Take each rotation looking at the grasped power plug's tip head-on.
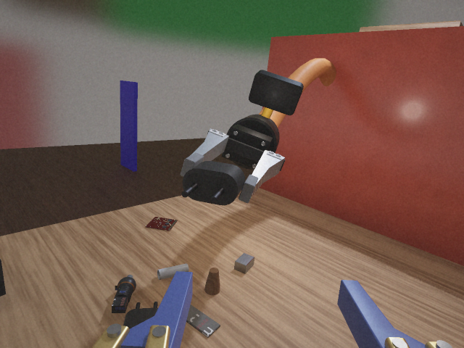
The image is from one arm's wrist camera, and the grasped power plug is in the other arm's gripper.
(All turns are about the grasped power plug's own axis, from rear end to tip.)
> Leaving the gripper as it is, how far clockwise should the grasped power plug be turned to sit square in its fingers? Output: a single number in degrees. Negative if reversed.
13.6
